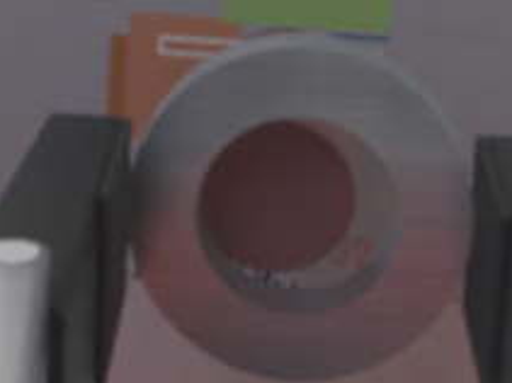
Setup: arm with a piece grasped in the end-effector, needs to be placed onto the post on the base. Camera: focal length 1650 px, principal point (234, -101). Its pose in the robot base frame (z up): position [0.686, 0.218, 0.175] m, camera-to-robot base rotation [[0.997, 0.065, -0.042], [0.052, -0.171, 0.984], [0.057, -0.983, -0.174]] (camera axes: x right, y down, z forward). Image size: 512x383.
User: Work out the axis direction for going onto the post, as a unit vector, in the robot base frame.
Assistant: [0.00, 1.00, 0.00]

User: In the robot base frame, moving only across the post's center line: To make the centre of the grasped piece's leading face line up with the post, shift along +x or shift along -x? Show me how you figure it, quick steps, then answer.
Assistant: Move right ≈ -2.9 mm, along [1.00, 0.00, 0.01]
Move farther from the camera ≈ 1.5 mm, along [0.01, 0.00, -1.00]
x: -2.9 × 1.0 + 1.5 × 0.01 = -2.9 mm
Answer: -x

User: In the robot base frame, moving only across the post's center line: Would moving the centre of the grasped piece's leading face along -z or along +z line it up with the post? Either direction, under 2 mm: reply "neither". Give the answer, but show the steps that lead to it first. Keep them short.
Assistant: Move right ≈ -2.9 mm, along [1.00, 0.00, 0.01]
Move farther from the camera ≈ 1.5 mm, along [0.01, 0.00, -1.00]
z: -2.9 × 0.01 + 1.5 × -1.0 = -1.5 mm
Answer: neither

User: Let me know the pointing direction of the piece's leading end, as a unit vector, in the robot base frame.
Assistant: [0.02, 1.00, -0.03]

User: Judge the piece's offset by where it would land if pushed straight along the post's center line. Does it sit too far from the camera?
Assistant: No.

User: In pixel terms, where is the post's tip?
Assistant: (275, 197)

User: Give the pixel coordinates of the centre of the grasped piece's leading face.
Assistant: (300, 194)

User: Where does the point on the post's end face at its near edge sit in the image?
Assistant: (279, 119)

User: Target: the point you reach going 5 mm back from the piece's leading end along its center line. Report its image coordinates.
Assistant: (299, 208)

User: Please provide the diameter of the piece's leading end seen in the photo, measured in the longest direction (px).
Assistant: 334

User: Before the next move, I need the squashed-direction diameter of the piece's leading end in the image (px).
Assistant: 318

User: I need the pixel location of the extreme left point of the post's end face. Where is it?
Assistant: (195, 191)

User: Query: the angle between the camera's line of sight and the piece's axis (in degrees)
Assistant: 18

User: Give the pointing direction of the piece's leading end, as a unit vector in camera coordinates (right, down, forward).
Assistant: [0.07, -0.14, 0.99]

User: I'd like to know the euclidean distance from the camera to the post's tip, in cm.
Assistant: 19.9 cm

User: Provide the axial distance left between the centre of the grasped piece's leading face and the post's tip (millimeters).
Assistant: 2.9

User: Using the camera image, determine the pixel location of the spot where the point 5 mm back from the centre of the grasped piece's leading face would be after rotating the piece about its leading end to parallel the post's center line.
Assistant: (299, 210)

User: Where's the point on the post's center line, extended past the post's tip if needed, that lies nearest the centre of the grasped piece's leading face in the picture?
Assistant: (274, 205)

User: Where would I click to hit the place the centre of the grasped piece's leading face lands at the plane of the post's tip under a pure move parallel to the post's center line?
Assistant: (300, 186)
